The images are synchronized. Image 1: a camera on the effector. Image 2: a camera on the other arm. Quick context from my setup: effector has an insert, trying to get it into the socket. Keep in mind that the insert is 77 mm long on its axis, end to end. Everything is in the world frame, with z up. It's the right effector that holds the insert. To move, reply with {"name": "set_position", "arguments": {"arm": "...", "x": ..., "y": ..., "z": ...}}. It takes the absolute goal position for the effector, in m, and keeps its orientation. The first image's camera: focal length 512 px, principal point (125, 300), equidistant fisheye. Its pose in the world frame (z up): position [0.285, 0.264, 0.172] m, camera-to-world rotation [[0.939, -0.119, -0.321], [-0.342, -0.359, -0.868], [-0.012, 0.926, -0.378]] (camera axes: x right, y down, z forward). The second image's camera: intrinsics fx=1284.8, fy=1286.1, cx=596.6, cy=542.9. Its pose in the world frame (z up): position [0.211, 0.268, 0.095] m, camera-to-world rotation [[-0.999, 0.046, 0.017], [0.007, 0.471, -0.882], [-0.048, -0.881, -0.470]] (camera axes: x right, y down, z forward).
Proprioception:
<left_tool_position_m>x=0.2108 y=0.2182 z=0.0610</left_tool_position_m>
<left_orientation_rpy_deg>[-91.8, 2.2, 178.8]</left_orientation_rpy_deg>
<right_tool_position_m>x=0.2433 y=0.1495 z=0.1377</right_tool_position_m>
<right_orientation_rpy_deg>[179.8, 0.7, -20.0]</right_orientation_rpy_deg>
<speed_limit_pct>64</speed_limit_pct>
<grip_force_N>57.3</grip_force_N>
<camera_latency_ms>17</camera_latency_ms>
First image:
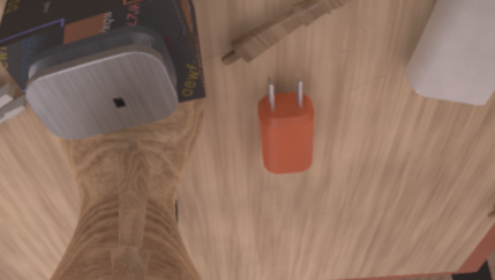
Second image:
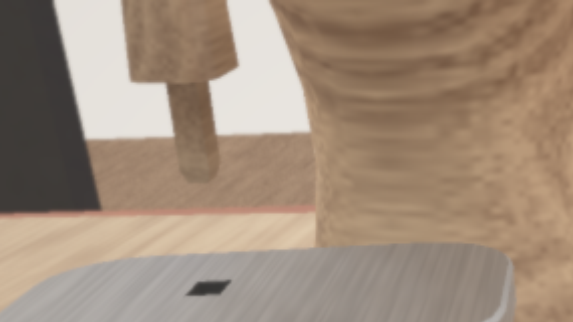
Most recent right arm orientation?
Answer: [179.8, 0.7, -20.0]

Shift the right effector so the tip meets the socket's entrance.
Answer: {"name": "set_position", "arguments": {"arm": "right", "x": 0.2416, "y": 0.1591, "z": 0.1306}}

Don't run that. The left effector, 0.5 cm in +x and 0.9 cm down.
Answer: {"name": "set_position", "arguments": {"arm": "left", "x": 0.2158, "y": 0.2182, "z": 0.0520}}
